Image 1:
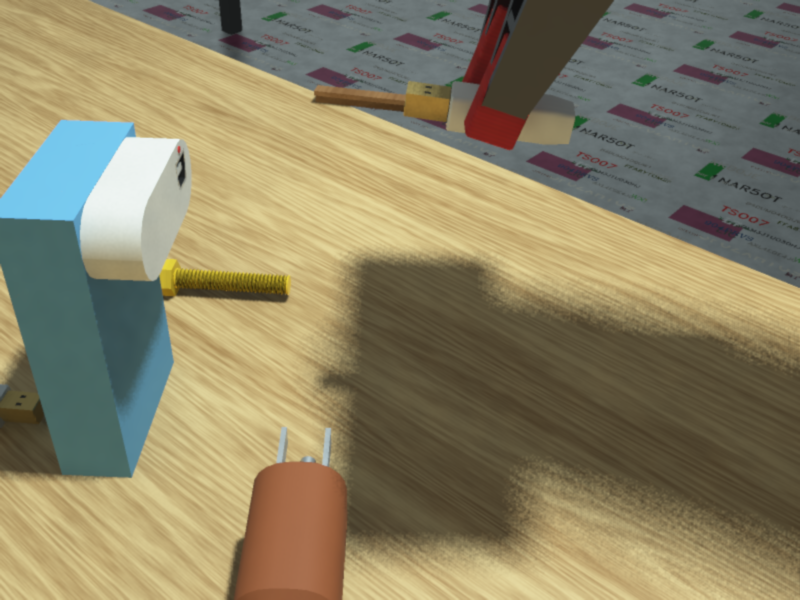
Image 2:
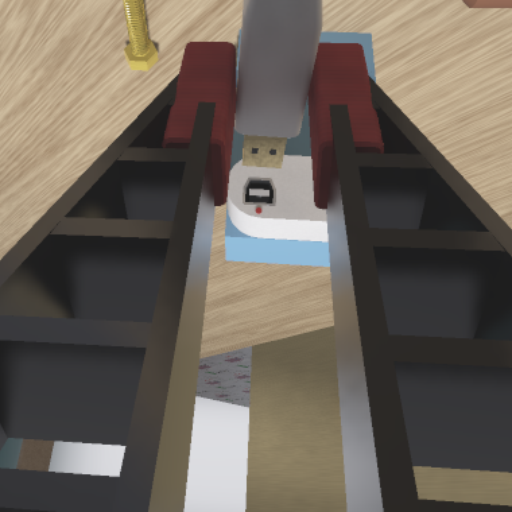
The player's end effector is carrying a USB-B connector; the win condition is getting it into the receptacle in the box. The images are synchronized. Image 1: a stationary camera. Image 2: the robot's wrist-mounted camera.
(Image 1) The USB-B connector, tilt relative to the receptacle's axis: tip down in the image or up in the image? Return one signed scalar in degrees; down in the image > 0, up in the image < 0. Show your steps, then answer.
Tip at (405, 99)
30 mm back along its center line: (515, 114)
If it were straight, that would be at (516, 103)
The difference has a component of 11.6 px down in the image
At about 3.77 px/mm, that's 11.6 / 3.77 = 3.1 mm
Its back end leans asin(3.1 / 30) = 6° that way, so its tip points up in the image
Answer: -6

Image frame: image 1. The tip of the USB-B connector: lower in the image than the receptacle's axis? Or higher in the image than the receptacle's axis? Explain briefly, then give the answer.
Tip at (405, 99), receptacle at (181, 170)
Gap along the axis ≈ 64.2 mm
Pushed straight in, it lands at (170, 90)
Its miss has a component of 79.5 px up in the image
Scale that way ≈ 3.62 px/mm
Offset = 79.5 / 3.62 = 22.0 mm
Answer: higher

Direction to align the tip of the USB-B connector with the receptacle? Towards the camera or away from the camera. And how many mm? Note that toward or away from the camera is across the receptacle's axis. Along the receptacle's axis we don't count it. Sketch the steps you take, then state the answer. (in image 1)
Image 1: tip at (405, 99), receptacle at (181, 170)
Image 2: tip at (261, 153), receptacle at (259, 191)
Let g be the gap along the axis, d the offset away from image 1's camera, and s the offset downward in image 1
s ≈ -22.0 mm
In image 1 it looks 59.1 mm out along the axis: 0.97 g + 0.25 d + 0.01 s = 59.1
In image 2 it looks 0.1 mm across the axis (right is positive): -0.9 d + 0.44 s = 0.1
Solving: g = 64.0 mm, d = -10.9 mm
Answer: away, 10.9 mm
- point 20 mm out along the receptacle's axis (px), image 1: (250, 173)
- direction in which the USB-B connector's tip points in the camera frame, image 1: [-0.99, -0.14, 0.01]
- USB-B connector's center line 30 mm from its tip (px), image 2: (276, 49)
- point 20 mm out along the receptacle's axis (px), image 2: (261, 159)
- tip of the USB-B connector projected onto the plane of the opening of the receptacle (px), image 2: (255, 265)

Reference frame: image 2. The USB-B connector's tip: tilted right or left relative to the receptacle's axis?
left

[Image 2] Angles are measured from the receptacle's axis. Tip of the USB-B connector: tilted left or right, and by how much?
Left by 3°

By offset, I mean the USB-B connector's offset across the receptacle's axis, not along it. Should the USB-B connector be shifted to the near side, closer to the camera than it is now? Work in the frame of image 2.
No

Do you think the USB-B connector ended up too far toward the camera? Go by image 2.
Yes
